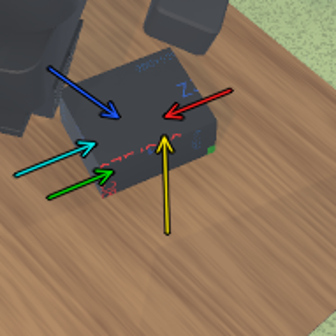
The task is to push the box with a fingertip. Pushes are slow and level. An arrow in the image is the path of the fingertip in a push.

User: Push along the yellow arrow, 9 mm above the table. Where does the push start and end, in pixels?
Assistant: From [167, 233] to [164, 137]

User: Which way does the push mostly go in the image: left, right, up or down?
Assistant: up

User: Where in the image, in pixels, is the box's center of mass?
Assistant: [137, 121]

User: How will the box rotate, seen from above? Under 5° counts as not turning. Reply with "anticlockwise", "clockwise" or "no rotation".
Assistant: anticlockwise
